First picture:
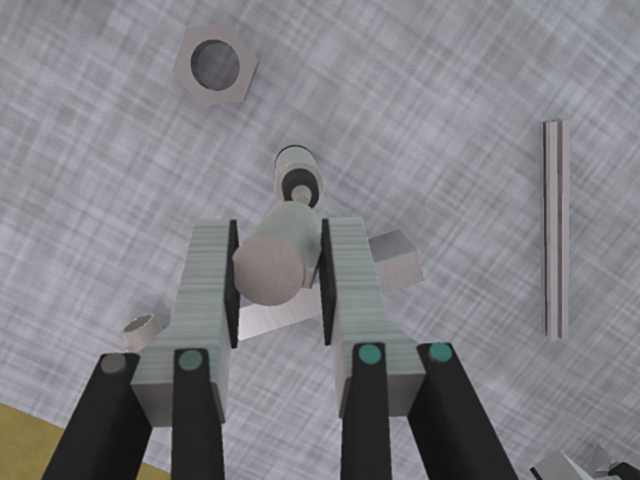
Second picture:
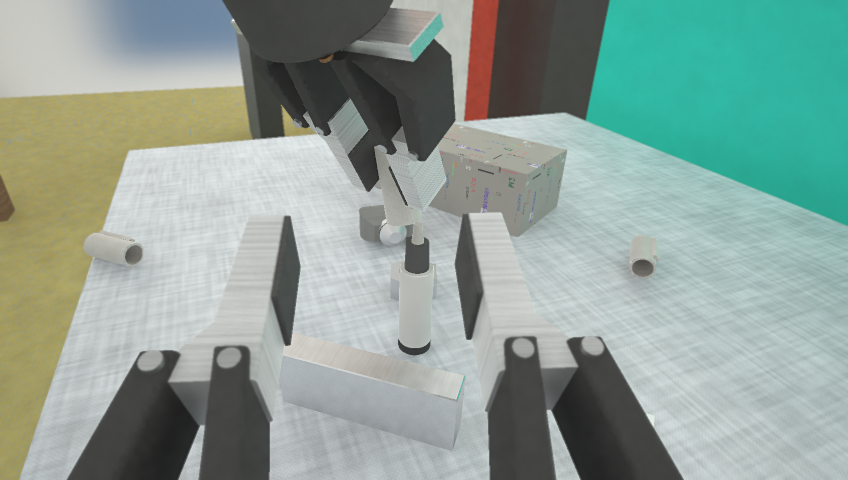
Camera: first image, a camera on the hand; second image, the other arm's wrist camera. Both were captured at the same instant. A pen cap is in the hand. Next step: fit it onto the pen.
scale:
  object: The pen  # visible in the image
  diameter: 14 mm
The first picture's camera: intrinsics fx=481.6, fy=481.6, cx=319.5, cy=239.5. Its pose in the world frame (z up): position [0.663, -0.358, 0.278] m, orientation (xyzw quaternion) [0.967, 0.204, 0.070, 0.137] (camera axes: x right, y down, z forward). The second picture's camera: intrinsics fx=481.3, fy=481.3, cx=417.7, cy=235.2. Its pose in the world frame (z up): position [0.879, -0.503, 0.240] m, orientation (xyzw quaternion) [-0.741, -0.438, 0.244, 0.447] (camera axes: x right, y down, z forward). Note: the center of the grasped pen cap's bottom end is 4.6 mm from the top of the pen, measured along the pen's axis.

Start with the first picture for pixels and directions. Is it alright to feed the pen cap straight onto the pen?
No. Swing the pen cap's back end 11 deg right, pivoting on its leading end. Move the pen cap 3 mm right and 8 mm toward the top of the picture. Then slide it straight on.
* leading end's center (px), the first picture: [293, 228]
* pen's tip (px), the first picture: [302, 201]
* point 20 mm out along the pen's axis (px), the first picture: [306, 216]
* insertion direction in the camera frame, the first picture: [-0.08, -0.29, 0.95]
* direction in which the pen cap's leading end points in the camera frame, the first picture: [0.11, -0.30, 0.95]
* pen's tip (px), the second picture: [418, 223]
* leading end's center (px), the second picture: [404, 219]
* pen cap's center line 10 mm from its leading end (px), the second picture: [401, 201]
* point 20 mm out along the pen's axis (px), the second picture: [419, 189]
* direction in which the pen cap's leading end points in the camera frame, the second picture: [0.13, 0.91, 0.38]
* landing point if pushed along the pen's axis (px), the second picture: [404, 227]
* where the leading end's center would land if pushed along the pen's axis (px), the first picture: [292, 224]
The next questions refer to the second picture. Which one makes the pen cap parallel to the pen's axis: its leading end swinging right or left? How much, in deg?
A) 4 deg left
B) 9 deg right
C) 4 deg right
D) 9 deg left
D
